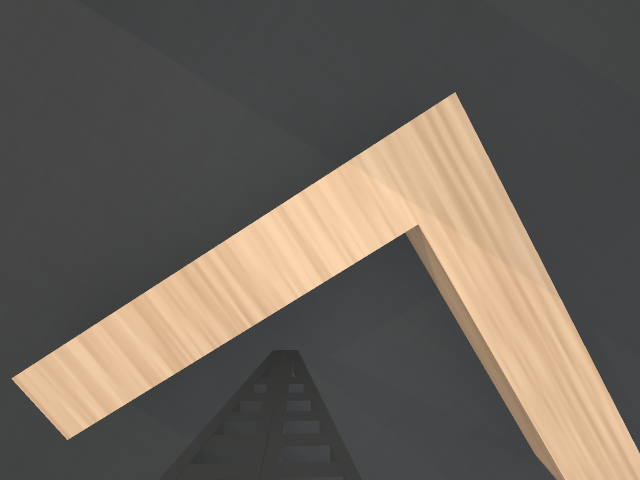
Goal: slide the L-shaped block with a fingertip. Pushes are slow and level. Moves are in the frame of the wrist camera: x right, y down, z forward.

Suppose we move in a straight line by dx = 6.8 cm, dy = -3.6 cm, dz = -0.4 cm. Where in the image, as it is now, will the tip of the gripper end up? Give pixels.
(494, 249)

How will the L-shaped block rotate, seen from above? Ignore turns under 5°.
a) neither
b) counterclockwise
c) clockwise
a

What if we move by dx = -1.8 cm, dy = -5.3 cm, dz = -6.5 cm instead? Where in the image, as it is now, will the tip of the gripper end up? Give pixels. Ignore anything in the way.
(44, 113)

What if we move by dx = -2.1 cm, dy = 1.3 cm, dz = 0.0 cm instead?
(224, 394)
